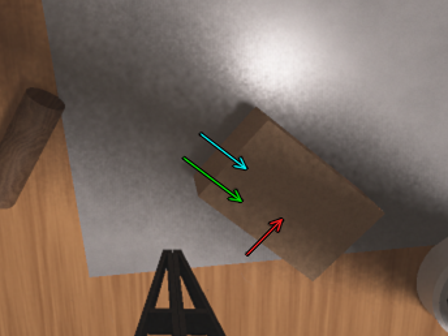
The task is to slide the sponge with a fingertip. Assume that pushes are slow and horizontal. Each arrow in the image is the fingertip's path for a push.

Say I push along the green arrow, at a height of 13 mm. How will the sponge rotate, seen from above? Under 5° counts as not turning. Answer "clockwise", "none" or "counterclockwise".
counterclockwise
